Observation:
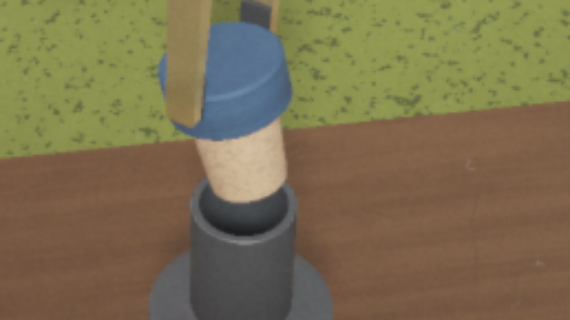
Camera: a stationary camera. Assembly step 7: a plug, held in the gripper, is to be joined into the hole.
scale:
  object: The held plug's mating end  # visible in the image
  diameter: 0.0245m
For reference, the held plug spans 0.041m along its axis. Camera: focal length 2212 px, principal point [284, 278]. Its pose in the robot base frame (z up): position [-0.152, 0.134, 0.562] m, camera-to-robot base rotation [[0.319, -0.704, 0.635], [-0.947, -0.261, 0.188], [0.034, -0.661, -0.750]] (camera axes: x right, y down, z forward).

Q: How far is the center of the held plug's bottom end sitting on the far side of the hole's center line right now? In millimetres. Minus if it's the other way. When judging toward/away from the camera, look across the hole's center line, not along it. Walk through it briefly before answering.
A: Tip at [248, 176], hole at [243, 203]
Gap along the axis ≈ 8.7 mm
Pushed straight in, it lands at [248, 198]
Its miss has a component of 5.3 px away from the camera
Scale that way ≈ 2.59 px/mm
Offset = 5.3 / 2.59 = 2.0 mm
Answer: 2.0
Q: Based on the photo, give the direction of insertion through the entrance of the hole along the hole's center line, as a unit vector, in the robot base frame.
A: [0.00, 0.00, -1.00]
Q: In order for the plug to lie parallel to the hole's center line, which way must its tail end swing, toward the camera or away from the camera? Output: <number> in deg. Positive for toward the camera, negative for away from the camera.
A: 6
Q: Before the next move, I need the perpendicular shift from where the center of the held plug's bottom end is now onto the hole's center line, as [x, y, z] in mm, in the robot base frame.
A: [-2.3, 0.5, 0.0]
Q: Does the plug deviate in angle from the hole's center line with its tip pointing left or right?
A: Right
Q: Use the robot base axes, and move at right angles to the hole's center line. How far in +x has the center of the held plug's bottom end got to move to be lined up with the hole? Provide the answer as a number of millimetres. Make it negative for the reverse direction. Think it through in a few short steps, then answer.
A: Move right ≈ -1.2 mm, along [0.31, -0.95, 0.00]
Move away from the camera ≈ -2.0 mm, along [0.95, 0.31, 0.00]
x: -1.2 × 0.31 + -2.0 × 0.95 = -2.3 mm
Answer: -2.3
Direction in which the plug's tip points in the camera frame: [0.17, 0.73, 0.66]
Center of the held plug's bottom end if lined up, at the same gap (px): [244, 181]
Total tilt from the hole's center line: 14 degrees
